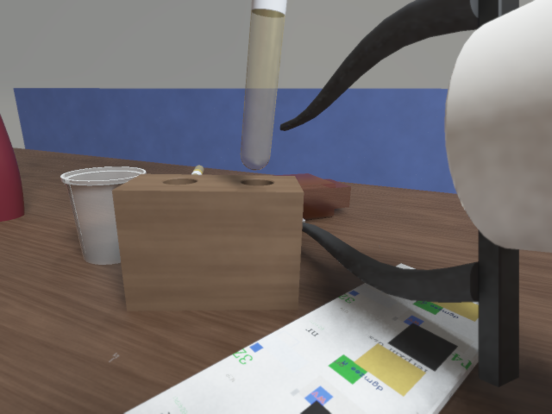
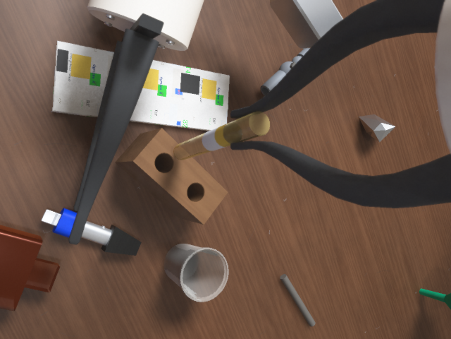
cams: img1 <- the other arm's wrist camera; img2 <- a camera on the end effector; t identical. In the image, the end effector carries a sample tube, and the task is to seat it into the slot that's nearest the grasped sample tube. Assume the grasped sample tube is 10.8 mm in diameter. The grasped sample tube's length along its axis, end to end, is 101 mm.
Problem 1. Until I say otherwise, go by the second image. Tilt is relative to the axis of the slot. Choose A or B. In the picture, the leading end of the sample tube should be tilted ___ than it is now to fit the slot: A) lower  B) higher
B
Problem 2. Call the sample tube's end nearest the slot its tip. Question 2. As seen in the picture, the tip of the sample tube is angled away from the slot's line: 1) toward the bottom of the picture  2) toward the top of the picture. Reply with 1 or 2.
1
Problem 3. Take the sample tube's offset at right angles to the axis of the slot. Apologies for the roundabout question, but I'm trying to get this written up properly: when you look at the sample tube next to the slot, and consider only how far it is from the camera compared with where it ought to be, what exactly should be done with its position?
Move it closer to the camera
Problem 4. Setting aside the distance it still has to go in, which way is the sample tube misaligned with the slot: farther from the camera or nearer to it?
Farther
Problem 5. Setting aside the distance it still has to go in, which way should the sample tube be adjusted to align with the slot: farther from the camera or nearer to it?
Nearer
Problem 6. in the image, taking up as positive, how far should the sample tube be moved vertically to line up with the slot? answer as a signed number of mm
-6.2 mm
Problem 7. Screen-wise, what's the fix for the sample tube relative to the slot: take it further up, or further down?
Take it further down on the screen.
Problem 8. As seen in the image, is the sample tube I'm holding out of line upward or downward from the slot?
upward
